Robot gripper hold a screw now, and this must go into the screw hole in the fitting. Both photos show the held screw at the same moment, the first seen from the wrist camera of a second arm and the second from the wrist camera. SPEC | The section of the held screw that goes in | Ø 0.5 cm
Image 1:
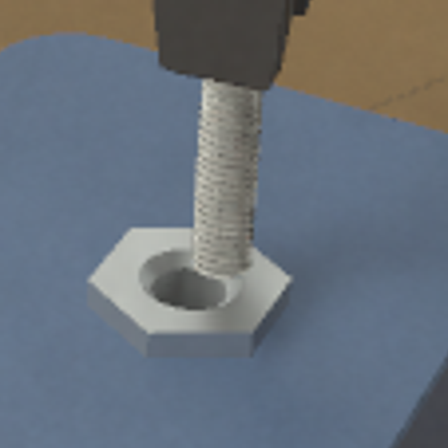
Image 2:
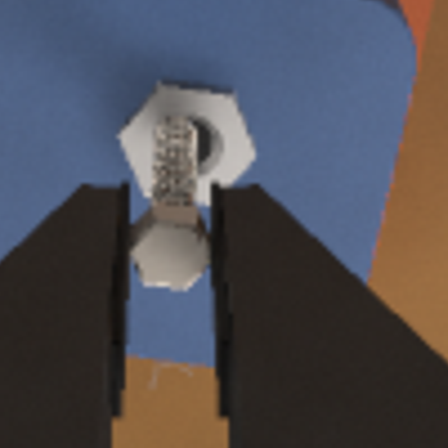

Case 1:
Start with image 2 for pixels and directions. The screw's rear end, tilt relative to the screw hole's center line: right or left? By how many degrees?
1 degree left
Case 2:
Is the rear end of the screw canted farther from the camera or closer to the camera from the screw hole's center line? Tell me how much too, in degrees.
1 degree farther
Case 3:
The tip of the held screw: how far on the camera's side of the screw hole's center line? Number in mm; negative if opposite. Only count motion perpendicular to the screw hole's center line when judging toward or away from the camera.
2.2
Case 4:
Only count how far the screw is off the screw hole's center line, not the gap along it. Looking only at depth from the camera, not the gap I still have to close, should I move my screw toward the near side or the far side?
Toward the far side.
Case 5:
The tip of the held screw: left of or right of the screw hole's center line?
Left
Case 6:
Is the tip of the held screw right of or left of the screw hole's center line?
Left
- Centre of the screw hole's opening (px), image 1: (190, 279)
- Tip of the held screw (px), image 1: (221, 263)
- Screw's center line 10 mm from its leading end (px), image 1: (227, 161)
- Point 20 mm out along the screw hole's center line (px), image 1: (207, 73)
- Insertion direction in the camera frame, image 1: [-0.03, 0.85, 0.53]
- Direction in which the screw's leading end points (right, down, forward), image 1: [-0.01, 0.86, 0.51]
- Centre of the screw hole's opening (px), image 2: (187, 146)
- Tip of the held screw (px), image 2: (176, 134)
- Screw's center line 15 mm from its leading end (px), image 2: (173, 191)
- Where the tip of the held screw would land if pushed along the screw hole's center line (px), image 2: (176, 129)
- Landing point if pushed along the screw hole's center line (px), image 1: (220, 275)
